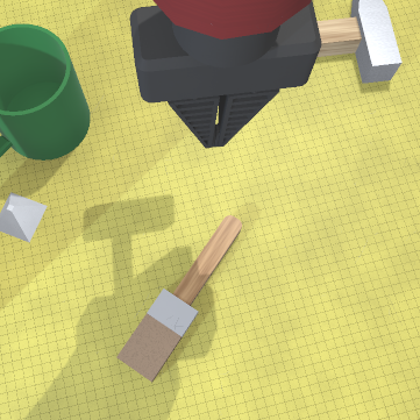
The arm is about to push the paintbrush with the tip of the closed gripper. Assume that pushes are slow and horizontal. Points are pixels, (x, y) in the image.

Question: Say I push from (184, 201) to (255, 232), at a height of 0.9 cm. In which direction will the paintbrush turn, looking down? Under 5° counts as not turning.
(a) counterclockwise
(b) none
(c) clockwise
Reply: c

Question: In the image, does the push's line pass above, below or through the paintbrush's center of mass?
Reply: Above it

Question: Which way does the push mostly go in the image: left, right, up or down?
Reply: right
